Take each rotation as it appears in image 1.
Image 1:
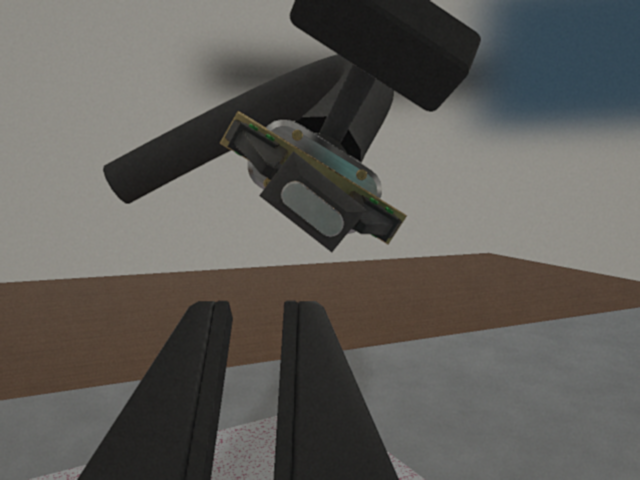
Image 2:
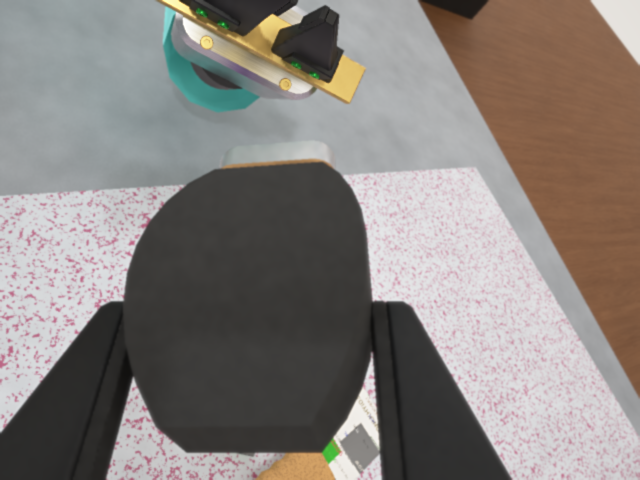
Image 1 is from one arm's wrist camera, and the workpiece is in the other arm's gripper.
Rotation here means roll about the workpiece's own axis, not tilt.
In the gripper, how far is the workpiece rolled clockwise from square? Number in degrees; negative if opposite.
7

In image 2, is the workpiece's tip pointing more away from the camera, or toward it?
Away

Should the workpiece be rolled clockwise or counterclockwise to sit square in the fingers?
Counterclockwise
